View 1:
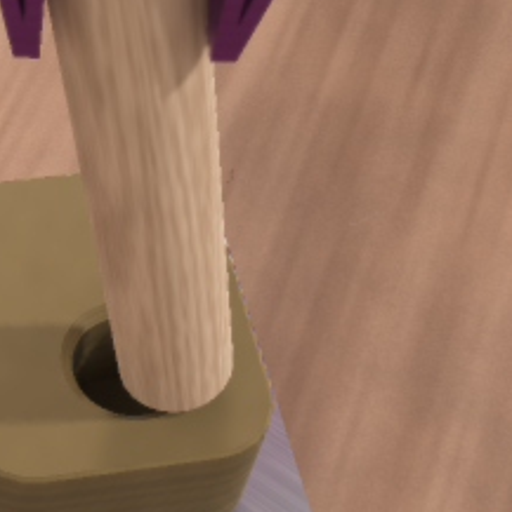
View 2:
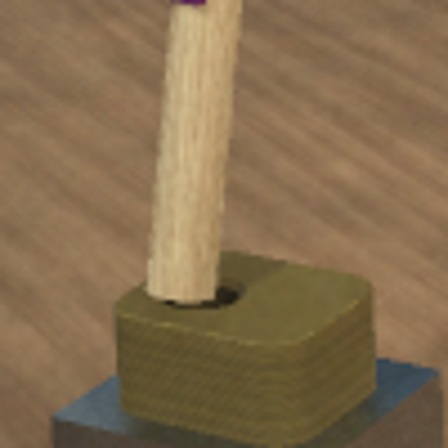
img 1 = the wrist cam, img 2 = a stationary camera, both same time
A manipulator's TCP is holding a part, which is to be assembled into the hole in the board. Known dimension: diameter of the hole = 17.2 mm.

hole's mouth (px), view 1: (130, 359)
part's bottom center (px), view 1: (175, 362)
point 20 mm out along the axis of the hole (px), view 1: (146, 283)
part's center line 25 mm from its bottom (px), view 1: (162, 266)
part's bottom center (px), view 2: (180, 292)
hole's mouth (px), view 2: (204, 292)
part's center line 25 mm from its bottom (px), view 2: (189, 190)
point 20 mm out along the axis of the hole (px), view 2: (199, 214)
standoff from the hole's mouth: 2 mm
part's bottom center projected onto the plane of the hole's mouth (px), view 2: (181, 299)
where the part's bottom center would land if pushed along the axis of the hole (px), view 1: (173, 368)
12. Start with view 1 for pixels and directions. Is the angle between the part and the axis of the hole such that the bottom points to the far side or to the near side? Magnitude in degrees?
far side, 2.9 degrees
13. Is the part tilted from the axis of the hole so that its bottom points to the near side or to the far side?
far side
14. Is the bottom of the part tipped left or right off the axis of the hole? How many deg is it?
right, 11.2 degrees
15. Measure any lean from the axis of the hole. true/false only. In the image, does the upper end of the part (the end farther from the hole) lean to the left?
true
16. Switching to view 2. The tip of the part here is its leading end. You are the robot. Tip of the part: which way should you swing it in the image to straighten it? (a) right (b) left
a
